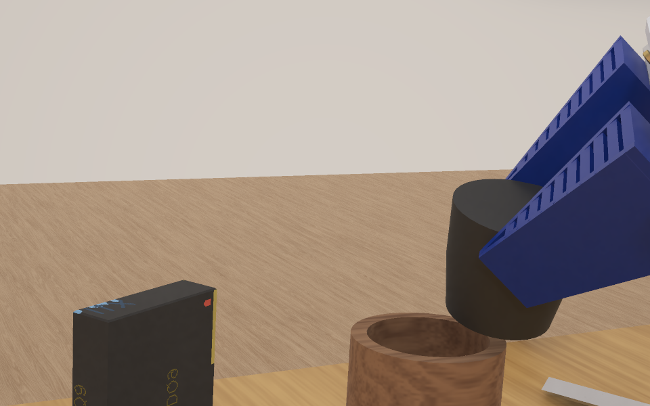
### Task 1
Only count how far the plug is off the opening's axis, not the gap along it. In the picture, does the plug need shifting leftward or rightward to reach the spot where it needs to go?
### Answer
It needs shifting leftward.
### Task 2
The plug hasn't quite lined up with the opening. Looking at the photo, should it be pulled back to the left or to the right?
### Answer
It should be pulled back to the left.
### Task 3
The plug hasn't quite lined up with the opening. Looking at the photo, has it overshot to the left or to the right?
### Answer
It has overshot to the right.
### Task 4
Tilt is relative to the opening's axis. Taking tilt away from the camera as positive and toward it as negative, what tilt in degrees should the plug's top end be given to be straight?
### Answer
+13.4°
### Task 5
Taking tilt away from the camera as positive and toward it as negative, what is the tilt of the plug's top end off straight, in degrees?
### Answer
-13.4°
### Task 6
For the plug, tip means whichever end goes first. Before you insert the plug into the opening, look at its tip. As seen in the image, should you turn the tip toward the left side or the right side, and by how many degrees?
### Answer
The right side, 5.9 degrees
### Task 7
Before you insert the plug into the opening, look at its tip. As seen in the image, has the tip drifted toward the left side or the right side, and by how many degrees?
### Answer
The left side, 5.9 degrees
